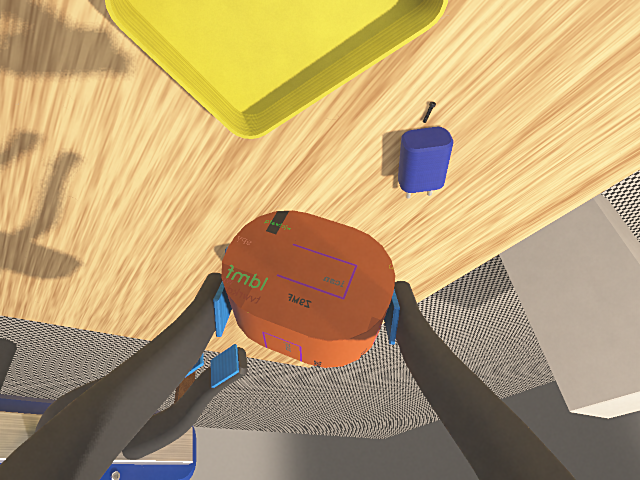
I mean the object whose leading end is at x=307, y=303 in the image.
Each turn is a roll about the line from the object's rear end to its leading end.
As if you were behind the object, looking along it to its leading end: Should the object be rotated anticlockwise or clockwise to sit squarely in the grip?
anticlockwise
